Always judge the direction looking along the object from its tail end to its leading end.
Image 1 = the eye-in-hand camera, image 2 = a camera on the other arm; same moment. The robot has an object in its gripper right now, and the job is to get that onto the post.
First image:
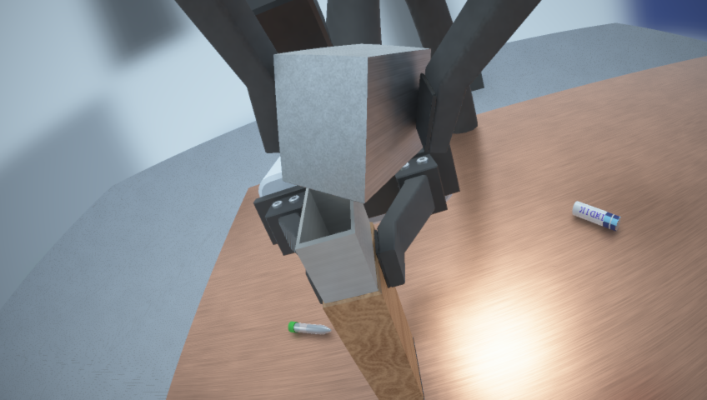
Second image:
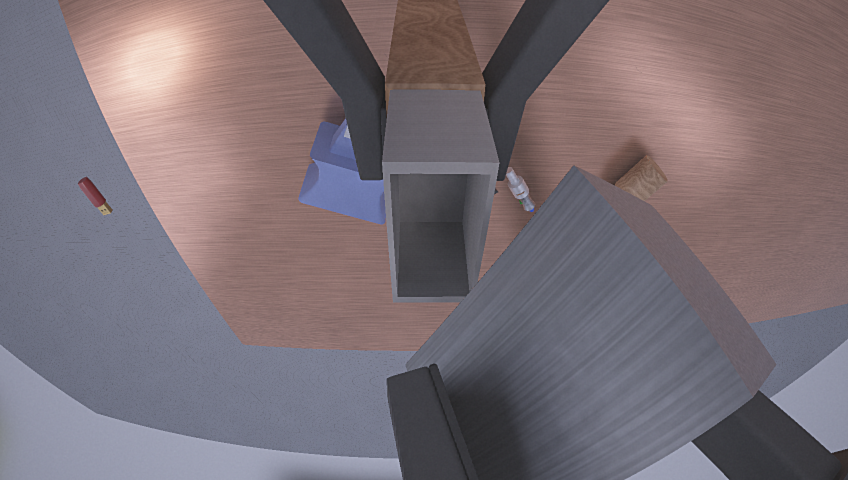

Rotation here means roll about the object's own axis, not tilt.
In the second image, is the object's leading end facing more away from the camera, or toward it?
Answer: Away
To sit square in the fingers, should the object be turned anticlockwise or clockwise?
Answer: Anticlockwise
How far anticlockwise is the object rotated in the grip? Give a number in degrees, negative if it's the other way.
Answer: -30
